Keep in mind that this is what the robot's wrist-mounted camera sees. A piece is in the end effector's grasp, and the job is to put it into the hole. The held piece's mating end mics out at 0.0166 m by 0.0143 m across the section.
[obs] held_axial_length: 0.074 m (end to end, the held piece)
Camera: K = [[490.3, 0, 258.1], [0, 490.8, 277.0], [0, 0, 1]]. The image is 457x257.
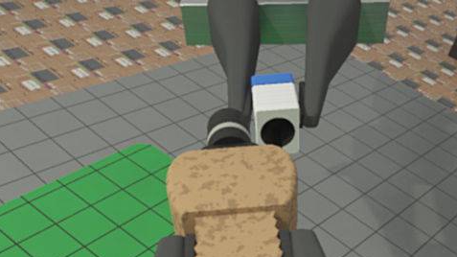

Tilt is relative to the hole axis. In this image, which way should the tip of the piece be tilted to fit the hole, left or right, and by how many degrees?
Right, 2 degrees

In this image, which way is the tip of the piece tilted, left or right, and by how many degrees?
Left, 2 degrees

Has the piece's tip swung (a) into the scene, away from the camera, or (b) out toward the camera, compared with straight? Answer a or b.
a

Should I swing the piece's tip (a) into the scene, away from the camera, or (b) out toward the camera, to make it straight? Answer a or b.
b

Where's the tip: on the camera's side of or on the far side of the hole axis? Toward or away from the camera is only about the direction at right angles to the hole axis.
camera's side

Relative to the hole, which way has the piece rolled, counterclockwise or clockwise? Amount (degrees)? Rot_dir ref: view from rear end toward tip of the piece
clockwise, 1°

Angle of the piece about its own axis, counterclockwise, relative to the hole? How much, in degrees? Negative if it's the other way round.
-1
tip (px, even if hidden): [228, 127]
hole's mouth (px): [277, 132]
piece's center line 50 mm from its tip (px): [235, 214]
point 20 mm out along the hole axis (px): [282, 163]
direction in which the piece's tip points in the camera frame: [-0.08, -0.68, 0.73]
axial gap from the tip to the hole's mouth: 28.0 mm
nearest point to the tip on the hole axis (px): [284, 176]
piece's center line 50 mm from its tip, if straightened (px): [232, 232]
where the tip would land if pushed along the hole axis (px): [226, 84]
